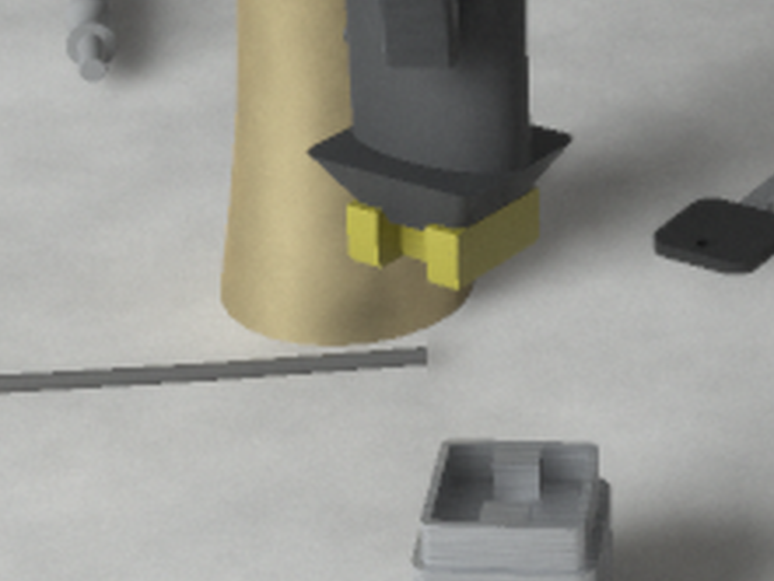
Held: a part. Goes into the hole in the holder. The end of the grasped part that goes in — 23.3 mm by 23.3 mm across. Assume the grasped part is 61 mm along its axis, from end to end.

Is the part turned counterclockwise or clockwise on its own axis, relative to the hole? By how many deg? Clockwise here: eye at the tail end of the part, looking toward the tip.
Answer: Clockwise, 29.1°
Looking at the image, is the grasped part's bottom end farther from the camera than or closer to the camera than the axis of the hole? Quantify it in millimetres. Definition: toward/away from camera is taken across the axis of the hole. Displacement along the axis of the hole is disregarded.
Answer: Farther, 1.4 mm
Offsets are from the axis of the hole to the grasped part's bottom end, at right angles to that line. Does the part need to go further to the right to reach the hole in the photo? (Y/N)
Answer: Y
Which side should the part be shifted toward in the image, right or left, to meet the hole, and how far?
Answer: Right, 9.6 mm
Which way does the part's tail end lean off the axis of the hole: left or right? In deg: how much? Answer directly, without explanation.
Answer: Right, 0.5°
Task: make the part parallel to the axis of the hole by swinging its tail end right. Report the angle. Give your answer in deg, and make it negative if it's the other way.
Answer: -0.5
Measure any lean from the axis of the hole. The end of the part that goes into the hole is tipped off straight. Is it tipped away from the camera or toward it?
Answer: toward
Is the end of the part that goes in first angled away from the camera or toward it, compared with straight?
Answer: toward
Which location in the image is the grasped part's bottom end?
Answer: (445, 251)
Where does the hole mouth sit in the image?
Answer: (511, 483)
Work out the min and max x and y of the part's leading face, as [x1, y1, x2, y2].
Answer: [357, 217, 532, 286]
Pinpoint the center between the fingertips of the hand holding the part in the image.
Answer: (435, 5)
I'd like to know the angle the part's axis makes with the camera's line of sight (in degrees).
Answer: 65.1°
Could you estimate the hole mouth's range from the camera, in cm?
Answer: 56.1 cm
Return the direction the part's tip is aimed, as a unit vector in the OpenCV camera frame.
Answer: [0.00, 0.92, 0.39]
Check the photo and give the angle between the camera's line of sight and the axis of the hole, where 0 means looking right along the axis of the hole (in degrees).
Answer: 57.9°
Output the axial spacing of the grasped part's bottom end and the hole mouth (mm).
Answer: 46.4 mm
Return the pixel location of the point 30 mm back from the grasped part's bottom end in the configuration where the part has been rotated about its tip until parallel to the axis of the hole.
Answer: (436, 92)
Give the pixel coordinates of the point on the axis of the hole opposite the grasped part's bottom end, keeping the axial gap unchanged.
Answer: (501, 252)
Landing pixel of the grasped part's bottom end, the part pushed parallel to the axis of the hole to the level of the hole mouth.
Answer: (457, 482)
